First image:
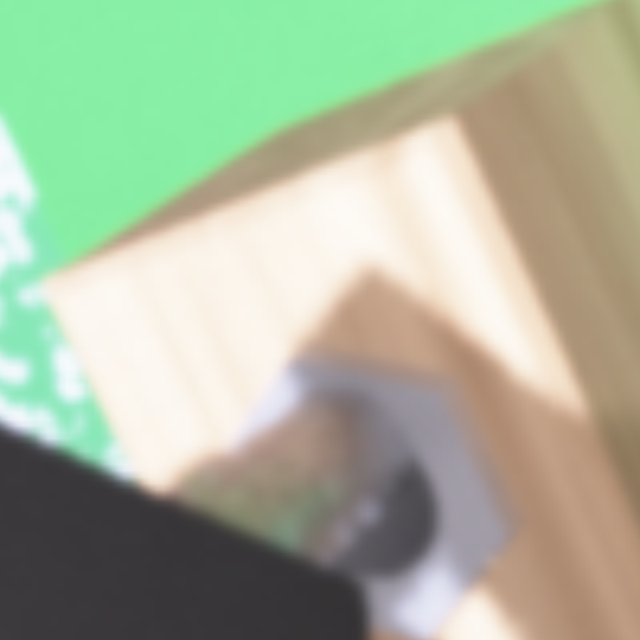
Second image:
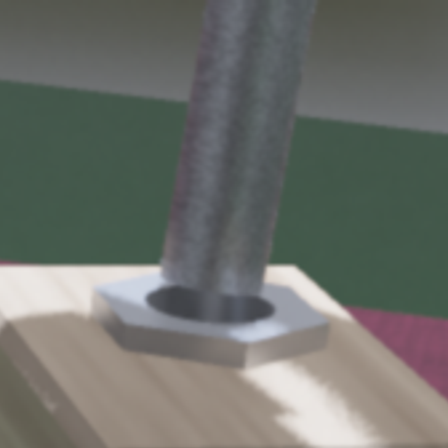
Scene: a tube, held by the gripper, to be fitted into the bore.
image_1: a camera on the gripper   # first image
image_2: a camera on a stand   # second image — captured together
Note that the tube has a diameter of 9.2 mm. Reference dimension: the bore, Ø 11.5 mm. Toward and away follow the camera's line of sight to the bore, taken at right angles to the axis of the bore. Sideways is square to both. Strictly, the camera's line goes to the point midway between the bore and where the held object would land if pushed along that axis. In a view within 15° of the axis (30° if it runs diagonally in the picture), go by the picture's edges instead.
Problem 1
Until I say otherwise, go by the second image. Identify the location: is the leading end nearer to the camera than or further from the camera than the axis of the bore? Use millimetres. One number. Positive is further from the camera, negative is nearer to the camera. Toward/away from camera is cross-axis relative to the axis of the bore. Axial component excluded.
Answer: 3.7

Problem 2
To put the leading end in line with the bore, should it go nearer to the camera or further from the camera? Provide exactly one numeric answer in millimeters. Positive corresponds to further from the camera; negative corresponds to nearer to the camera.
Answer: -3.7
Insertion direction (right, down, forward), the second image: [-0.07, 0.91, 0.40]
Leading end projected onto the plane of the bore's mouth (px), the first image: [349, 449]

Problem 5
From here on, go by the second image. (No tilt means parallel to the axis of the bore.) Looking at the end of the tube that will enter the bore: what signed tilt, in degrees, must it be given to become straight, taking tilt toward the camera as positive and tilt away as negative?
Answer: -7°

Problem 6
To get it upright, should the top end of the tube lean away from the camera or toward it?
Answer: toward
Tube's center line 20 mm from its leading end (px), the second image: [251, 55]
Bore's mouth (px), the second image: [209, 304]
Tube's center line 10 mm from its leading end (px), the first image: [282, 502]
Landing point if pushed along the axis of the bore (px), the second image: [210, 291]
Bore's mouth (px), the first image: [358, 501]
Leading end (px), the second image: [210, 283]
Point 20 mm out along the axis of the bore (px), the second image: [234, 75]
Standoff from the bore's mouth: 0.8 mm
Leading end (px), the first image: [344, 454]

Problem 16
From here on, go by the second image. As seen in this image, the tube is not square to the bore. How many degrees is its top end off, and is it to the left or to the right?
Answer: 4 degrees, to the right

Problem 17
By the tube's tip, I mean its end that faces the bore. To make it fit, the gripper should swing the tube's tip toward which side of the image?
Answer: Right
